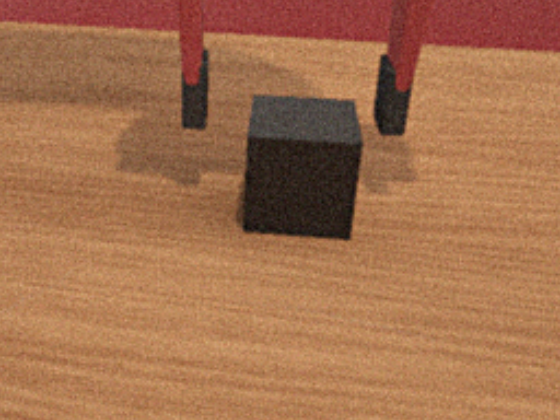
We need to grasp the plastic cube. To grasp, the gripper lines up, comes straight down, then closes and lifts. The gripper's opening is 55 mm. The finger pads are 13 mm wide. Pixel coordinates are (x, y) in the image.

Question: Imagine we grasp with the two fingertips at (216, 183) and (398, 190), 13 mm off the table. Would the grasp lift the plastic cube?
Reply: Yes.
